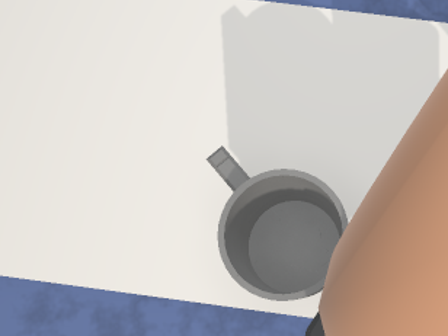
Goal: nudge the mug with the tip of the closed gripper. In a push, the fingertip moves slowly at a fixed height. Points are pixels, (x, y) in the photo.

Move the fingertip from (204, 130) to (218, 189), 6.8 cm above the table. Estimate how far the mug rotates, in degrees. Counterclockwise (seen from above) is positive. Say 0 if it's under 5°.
15
